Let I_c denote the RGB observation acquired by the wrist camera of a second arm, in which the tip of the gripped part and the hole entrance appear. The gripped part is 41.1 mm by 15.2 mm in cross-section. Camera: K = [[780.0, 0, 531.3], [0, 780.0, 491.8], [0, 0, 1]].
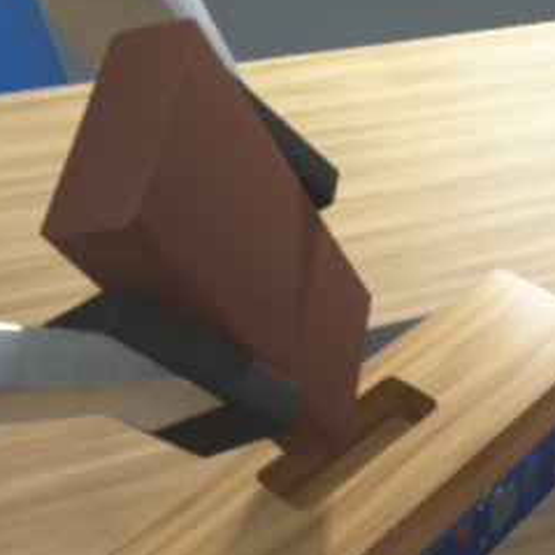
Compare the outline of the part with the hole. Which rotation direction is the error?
Counterclockwise

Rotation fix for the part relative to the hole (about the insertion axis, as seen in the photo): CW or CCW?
CW

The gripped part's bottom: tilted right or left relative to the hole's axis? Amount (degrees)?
right, 17.5 degrees

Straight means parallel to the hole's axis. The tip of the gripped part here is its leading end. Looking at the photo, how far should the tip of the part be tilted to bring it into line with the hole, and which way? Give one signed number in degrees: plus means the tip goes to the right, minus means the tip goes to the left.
-17.5°

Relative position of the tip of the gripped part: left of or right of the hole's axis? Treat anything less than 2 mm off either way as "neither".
neither

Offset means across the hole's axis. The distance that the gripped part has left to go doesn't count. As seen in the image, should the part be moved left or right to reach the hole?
Right

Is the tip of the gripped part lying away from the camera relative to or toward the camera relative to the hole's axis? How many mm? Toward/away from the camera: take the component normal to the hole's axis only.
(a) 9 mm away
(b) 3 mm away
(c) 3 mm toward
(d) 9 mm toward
a

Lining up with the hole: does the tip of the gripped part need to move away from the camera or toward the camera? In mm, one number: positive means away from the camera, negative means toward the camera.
-9

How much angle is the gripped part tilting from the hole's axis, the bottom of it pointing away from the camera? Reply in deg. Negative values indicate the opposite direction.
+10.8

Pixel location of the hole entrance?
[351, 438]

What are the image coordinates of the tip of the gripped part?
[329, 371]

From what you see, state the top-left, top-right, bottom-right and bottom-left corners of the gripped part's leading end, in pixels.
[312, 298], [372, 292], [348, 452], [282, 456]

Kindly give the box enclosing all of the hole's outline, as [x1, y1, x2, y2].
[250, 372, 443, 516]

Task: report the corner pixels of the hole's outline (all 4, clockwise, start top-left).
[250, 476], [390, 372], [443, 403], [304, 516]

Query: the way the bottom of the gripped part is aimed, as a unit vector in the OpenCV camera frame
[0.21, 0.40, 0.89]

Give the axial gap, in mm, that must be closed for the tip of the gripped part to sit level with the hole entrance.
13 mm

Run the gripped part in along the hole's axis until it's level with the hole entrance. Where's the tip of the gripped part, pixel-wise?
[339, 412]
